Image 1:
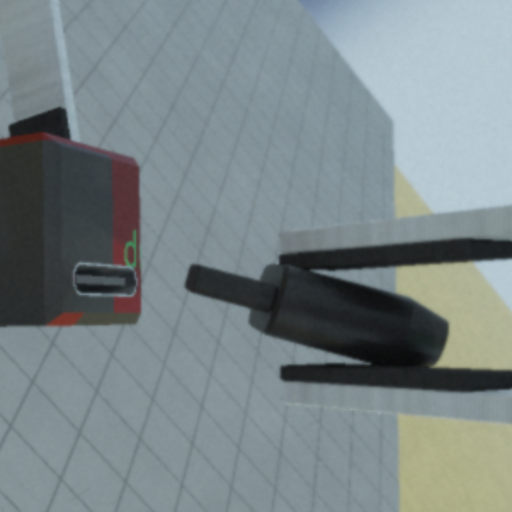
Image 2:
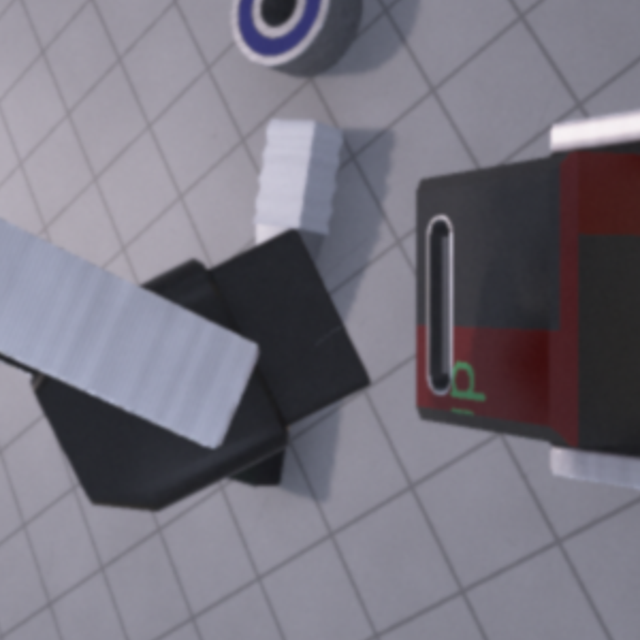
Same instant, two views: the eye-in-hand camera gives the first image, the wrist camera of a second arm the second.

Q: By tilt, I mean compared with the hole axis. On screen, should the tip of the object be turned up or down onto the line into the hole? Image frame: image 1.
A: down

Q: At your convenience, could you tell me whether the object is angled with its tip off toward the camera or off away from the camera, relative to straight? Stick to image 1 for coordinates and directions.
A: Toward

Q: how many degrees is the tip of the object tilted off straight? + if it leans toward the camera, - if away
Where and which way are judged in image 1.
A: +27°

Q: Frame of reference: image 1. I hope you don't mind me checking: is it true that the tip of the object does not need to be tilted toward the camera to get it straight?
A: Yes
